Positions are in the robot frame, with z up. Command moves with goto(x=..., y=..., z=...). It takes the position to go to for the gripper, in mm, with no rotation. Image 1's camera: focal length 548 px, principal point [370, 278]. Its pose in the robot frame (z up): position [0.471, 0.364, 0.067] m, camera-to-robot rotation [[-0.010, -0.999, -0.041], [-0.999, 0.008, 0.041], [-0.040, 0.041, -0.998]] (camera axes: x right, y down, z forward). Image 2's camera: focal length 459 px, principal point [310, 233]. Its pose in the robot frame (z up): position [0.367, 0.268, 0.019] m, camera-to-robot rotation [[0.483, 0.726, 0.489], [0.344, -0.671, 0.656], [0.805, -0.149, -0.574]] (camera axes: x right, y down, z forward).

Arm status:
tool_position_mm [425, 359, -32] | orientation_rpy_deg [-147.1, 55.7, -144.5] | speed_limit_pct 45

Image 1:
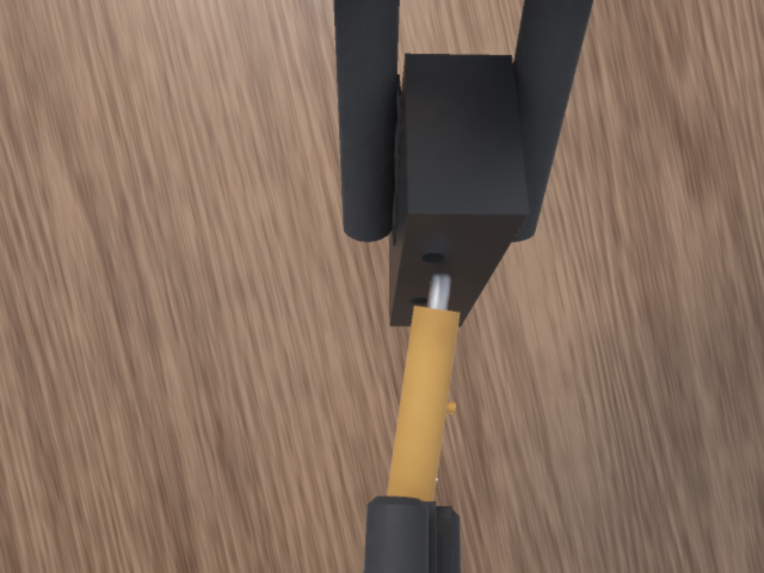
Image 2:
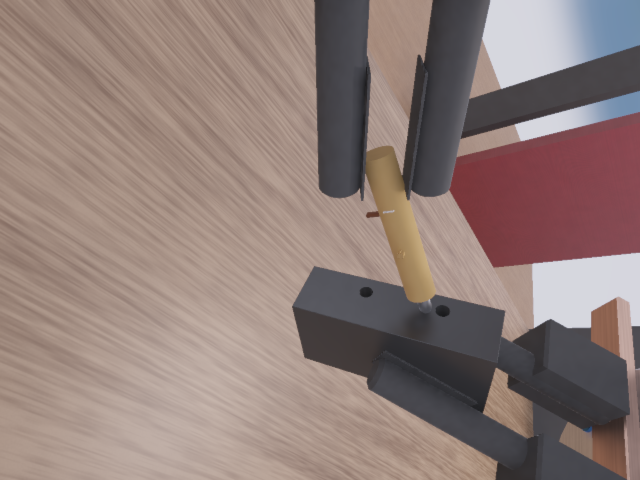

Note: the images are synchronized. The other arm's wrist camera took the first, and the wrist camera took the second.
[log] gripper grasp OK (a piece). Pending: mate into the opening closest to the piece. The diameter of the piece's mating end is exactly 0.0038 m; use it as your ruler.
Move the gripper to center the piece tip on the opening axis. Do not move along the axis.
goto(x=427, y=361, z=-28)

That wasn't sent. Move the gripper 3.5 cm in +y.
goto(x=425, y=394, z=-32)
